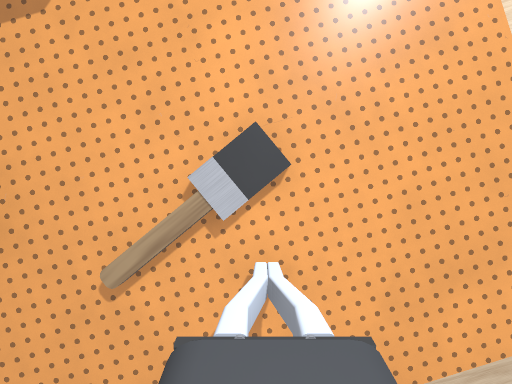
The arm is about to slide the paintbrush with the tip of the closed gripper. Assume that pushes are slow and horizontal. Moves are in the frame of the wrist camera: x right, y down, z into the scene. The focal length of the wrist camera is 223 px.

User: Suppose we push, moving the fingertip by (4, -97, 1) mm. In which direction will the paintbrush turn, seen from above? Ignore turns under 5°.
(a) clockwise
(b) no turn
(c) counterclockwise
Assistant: c

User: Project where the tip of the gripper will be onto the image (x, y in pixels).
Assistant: (271, 154)

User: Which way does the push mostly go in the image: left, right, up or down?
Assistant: up

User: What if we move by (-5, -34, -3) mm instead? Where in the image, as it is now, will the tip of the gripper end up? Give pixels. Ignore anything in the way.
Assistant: (260, 231)

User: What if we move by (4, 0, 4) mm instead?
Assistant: (271, 271)

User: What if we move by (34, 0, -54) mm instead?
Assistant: (330, 306)
